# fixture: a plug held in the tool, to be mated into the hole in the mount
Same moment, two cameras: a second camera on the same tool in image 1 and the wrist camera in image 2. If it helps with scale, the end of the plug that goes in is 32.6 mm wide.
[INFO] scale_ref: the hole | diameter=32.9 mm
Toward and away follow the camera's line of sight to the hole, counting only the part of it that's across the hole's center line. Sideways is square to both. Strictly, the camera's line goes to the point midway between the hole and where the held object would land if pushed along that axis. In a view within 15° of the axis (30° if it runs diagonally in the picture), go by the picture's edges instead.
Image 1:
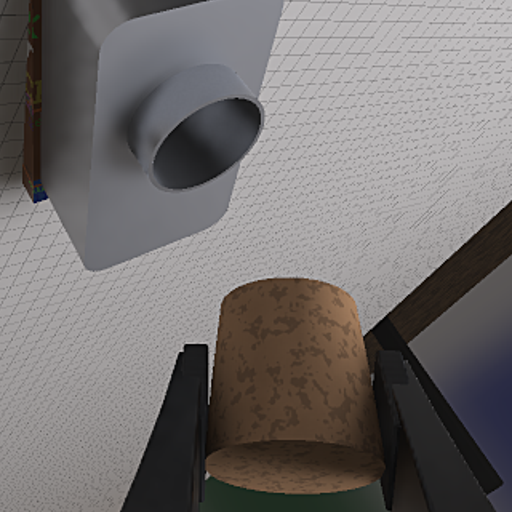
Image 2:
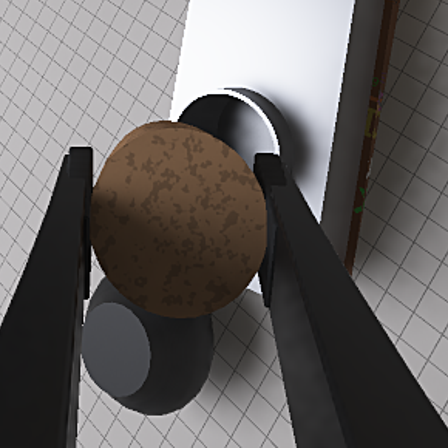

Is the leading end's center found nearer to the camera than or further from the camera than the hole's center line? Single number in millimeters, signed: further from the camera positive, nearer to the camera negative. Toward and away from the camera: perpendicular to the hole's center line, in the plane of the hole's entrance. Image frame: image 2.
-7.1

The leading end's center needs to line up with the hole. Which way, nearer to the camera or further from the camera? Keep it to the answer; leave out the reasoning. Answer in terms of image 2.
further
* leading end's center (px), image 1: [287, 309]
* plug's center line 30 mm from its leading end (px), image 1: [293, 455]
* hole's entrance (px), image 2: [221, 150]
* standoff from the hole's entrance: 48.7 mm
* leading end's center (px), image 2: [166, 185]
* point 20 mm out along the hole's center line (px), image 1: [249, 201]
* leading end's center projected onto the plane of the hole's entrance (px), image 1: [180, 154]
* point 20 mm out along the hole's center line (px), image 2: [190, 158]

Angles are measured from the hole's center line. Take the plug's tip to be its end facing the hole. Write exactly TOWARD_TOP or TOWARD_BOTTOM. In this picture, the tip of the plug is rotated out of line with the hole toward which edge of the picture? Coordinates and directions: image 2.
TOWARD_TOP

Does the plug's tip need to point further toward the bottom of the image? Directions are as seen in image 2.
Yes

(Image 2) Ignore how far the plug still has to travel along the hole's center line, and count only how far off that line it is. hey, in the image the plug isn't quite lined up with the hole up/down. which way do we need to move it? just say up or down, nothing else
up

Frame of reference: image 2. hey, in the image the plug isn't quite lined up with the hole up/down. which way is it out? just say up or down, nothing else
down

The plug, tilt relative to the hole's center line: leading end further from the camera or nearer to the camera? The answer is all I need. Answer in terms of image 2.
further
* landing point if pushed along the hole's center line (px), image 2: [248, 160]
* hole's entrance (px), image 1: [208, 145]
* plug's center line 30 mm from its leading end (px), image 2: [176, 217]

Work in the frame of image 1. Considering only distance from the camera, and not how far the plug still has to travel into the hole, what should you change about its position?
Move it farther from the camera

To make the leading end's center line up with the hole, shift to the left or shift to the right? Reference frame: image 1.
right

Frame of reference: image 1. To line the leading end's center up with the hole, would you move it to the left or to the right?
right
